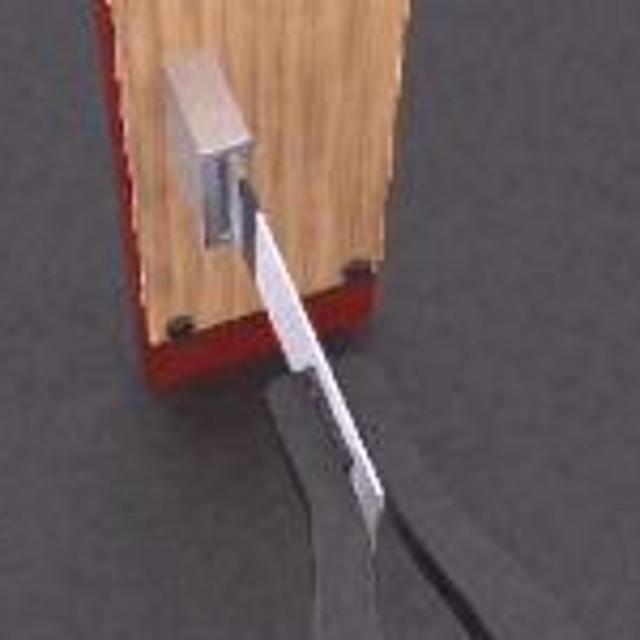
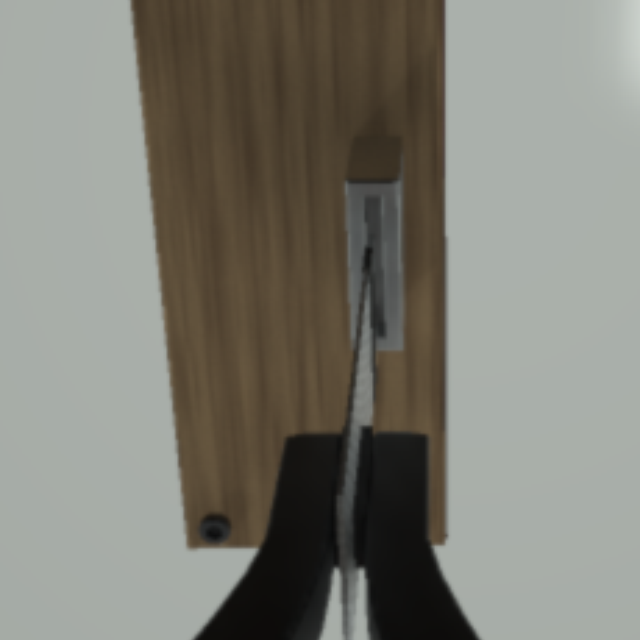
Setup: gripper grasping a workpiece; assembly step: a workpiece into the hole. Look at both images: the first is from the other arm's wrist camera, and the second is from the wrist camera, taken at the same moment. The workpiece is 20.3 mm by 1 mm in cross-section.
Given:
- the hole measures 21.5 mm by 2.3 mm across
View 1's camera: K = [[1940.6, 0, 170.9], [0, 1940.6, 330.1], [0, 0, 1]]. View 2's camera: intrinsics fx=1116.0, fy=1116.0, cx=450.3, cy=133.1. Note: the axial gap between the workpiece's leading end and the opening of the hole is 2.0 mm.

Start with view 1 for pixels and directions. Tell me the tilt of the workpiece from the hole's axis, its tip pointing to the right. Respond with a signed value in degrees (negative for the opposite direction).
0

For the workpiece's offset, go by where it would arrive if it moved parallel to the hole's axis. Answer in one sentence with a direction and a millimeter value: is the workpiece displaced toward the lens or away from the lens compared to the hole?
It is displaced 4 mm toward the lens.

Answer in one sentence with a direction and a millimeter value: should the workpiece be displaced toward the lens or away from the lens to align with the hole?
It should be displaced 4 mm away from the lens.

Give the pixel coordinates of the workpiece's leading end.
[234, 193]

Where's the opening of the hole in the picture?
[227, 197]

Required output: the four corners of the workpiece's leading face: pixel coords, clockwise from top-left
[229, 155], [236, 153], [238, 229], [231, 231]

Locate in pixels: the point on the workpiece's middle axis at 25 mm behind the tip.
[296, 338]

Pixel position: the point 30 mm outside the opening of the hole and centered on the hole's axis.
[301, 370]

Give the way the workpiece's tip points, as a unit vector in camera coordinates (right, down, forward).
[-0.33, -0.83, 0.46]

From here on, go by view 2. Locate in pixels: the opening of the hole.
[374, 268]

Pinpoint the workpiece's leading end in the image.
[372, 300]

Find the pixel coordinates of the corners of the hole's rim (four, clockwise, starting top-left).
[364, 197], [381, 197], [384, 336], [368, 336]

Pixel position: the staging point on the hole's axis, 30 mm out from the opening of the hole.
[362, 389]

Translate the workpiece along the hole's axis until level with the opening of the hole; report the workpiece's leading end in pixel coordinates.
[373, 293]

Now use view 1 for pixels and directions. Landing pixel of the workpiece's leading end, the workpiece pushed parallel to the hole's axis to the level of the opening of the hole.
[229, 182]

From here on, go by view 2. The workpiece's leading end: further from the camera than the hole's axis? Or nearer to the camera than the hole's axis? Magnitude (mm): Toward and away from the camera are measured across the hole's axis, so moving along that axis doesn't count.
4 mm further

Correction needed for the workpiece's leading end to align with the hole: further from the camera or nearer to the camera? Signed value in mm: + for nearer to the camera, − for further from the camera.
4
